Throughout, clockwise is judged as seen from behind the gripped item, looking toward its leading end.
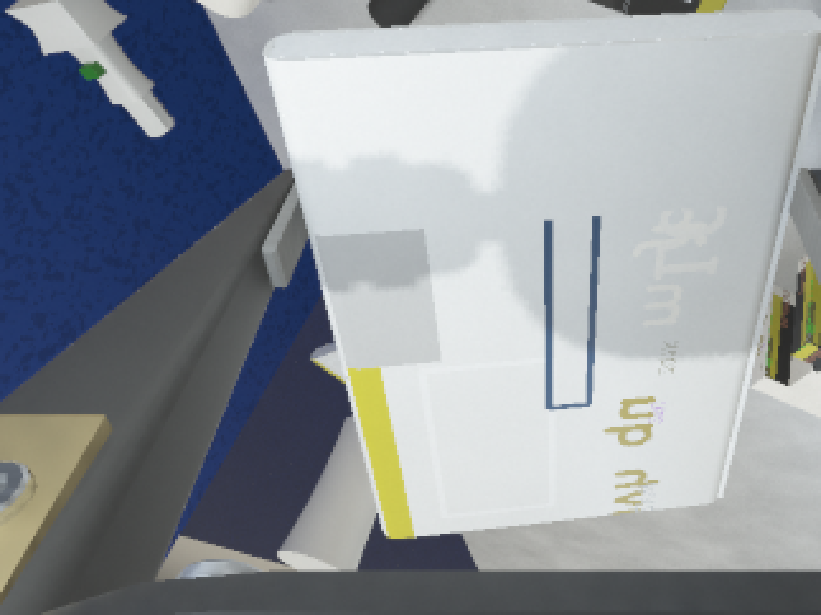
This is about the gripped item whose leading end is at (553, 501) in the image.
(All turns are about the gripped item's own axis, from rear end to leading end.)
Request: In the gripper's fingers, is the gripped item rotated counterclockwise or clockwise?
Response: counterclockwise
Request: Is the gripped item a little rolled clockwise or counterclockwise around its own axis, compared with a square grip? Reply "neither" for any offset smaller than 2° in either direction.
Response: counterclockwise
